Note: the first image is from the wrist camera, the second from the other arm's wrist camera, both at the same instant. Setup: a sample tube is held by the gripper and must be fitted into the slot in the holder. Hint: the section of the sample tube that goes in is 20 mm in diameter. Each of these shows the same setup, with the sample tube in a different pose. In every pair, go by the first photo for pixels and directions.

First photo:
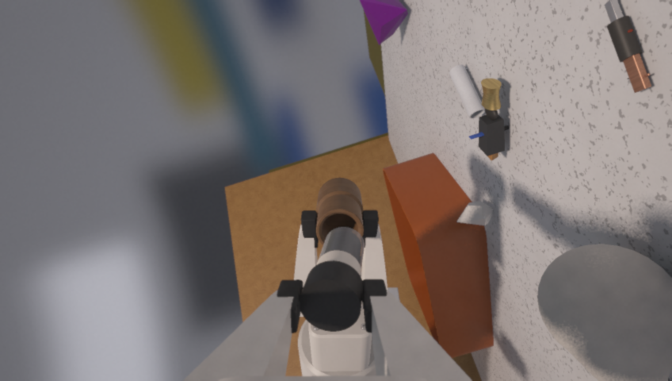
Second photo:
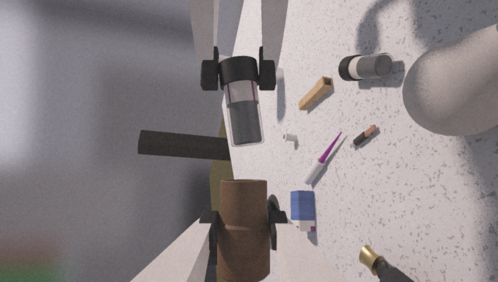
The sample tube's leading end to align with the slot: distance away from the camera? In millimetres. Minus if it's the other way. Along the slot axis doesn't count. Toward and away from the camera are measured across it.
3.2
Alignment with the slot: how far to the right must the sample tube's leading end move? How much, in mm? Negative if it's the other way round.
-2.5
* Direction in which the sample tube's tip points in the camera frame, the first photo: [0.14, -0.37, 0.92]

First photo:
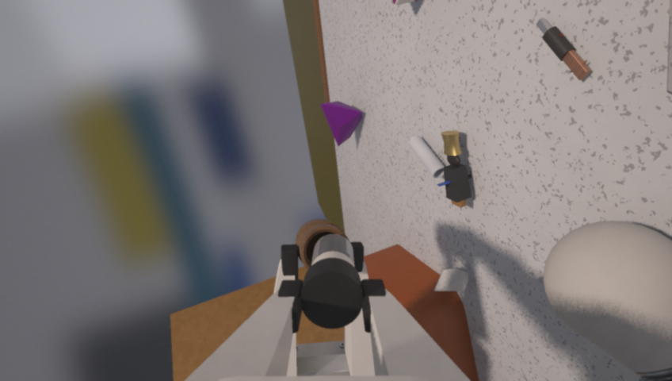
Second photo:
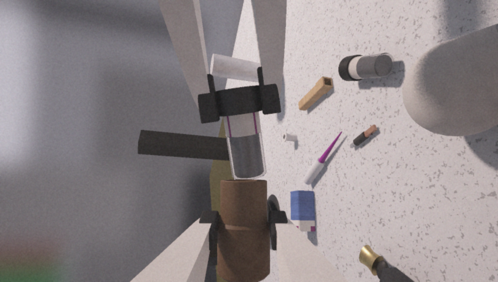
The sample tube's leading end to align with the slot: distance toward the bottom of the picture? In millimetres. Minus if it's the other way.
0.3
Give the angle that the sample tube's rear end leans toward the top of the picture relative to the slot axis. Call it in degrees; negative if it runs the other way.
-14.2
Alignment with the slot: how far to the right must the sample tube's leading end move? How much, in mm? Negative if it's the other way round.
-3.3
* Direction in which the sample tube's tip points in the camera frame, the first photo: [0.01, -0.23, 0.97]

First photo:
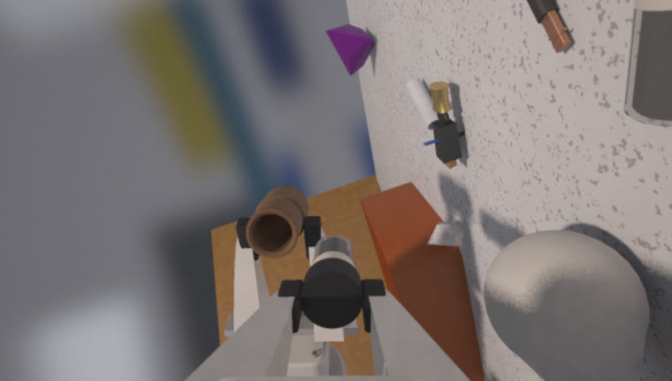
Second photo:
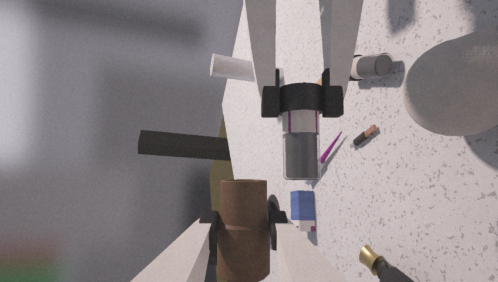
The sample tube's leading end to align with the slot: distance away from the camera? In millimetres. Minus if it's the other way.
-0.2
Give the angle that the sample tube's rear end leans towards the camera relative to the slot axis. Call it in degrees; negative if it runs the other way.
-0.1
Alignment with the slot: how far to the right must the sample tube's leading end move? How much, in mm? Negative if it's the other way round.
-33.0
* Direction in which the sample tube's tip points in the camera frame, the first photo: [0.01, -0.23, 0.97]
